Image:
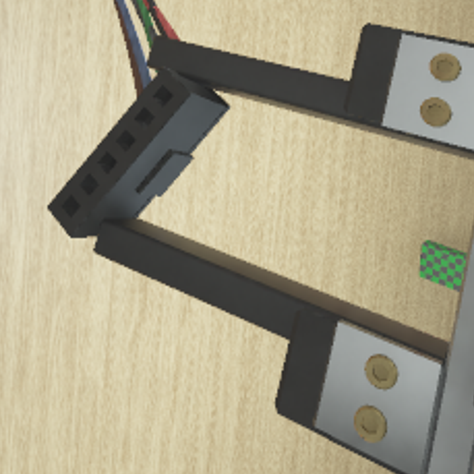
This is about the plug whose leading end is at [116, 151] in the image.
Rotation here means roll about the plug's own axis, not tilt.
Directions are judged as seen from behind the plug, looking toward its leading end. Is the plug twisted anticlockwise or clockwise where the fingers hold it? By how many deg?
anticlockwise, 26 deg
